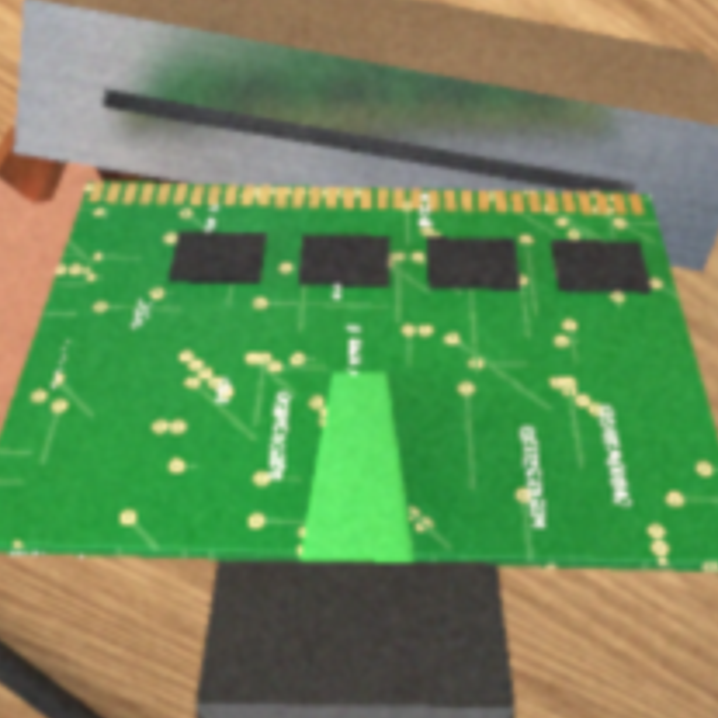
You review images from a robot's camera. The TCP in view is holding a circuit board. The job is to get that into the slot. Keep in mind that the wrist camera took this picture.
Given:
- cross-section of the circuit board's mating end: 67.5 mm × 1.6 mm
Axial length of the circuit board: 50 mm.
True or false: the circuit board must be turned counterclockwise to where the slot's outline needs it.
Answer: False
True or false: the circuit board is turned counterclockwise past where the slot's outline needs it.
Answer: True
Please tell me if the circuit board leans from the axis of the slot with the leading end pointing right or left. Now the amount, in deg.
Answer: Right, 1.1 deg
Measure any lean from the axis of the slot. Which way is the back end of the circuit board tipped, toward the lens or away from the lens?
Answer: Away from the lens
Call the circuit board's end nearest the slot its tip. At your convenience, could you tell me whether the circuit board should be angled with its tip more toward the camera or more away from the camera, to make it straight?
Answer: Away
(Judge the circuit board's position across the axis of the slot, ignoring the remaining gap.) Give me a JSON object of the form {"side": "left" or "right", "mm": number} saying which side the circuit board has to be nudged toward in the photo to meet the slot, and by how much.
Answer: {"side": "right", "mm": 0.7}
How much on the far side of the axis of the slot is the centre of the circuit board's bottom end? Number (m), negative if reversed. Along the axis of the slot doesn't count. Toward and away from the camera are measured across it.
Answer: 0.0018
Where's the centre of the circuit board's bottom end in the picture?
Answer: (368, 191)
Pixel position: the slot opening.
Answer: (374, 146)
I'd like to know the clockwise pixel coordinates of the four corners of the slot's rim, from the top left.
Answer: (106, 88), (634, 183), (628, 201), (104, 107)
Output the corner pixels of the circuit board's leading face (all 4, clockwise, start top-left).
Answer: (98, 180), (639, 192), (636, 202), (100, 191)
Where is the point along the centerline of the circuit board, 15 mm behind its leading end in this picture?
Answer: (365, 277)
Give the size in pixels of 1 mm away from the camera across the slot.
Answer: 7.0
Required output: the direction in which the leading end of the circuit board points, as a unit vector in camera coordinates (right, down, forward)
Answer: [0.02, -0.60, 0.80]
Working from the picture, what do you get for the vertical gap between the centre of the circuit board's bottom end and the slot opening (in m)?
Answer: 0.0086 m
